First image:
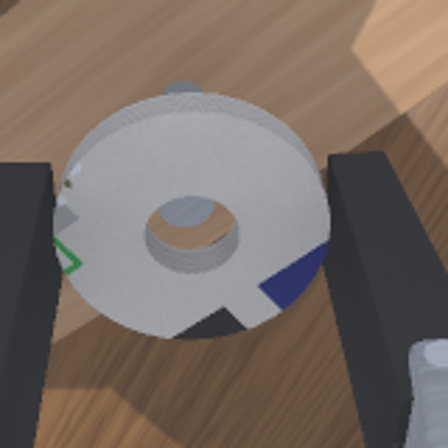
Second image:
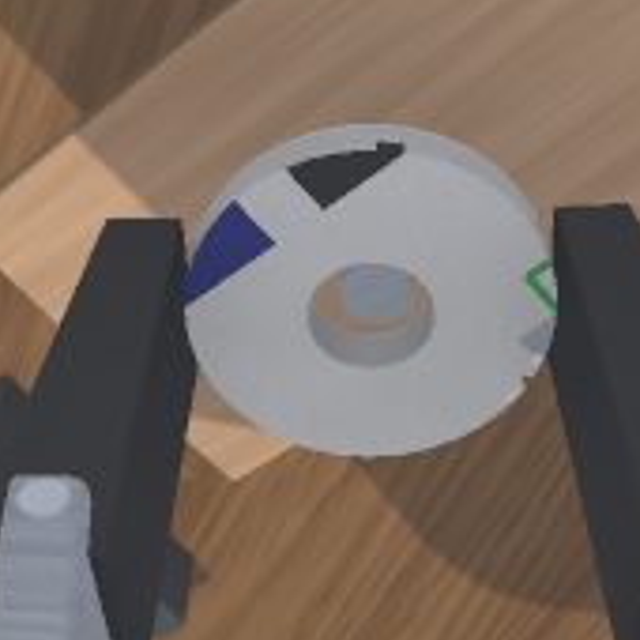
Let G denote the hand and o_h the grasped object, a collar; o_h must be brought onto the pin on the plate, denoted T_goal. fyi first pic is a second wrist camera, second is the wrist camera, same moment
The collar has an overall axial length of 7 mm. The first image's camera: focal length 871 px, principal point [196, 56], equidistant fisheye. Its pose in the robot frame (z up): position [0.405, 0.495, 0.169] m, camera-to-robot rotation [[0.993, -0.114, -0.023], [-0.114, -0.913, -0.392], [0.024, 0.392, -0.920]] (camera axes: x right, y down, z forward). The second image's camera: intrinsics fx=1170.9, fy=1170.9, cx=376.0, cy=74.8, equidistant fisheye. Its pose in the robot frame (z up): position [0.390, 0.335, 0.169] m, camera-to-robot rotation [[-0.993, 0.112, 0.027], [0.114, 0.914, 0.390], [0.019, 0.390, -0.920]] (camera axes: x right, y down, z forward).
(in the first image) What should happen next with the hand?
It's lined up and straight, so guide it straight on.
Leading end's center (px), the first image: [191, 212]
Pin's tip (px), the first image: [185, 203]
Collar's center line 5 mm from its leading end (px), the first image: [191, 228]
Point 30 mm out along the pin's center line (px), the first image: [188, 320]
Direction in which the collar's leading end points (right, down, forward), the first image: [-0.03, -0.39, 0.92]
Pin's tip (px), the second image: [377, 293]
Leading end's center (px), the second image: [370, 284]
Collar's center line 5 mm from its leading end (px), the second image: [370, 307]
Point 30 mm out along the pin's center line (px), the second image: [383, 451]
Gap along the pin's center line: 0.2 mm
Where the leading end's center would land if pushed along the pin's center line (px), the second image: [370, 283]
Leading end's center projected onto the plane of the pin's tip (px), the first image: [191, 211]
